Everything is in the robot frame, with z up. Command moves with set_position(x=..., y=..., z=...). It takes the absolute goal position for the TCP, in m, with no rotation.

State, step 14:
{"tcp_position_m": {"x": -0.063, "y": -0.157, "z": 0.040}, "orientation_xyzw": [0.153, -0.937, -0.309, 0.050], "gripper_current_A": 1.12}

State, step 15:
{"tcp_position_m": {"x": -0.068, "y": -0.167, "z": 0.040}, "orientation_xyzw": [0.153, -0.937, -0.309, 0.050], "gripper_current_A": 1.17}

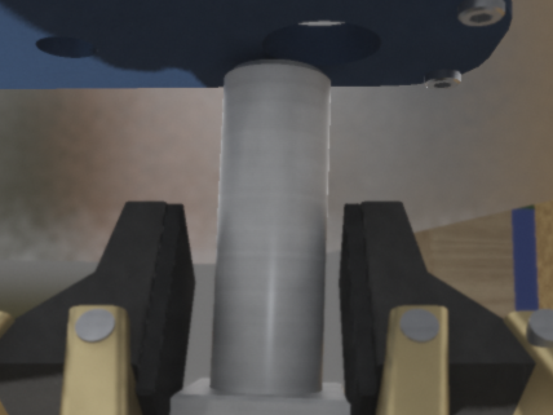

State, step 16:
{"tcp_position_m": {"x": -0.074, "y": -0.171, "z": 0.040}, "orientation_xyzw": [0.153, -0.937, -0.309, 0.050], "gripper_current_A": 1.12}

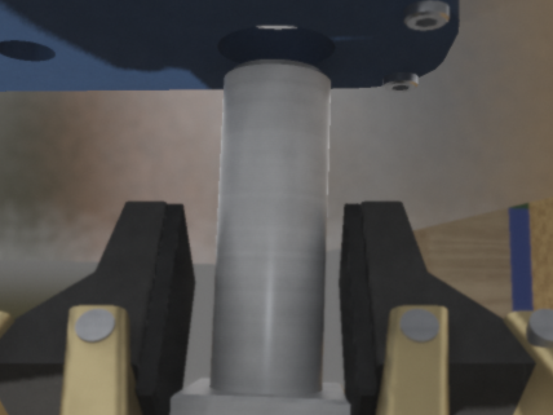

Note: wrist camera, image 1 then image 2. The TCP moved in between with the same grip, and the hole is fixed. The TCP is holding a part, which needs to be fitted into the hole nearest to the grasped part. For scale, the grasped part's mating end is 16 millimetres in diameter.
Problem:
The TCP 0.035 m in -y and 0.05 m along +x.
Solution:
set_position(x=-0.024, y=-0.206, z=0.040)
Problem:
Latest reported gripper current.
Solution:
1.12 A
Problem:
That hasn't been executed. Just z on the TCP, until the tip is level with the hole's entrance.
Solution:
set_position(x=-0.074, y=-0.171, z=0.038)
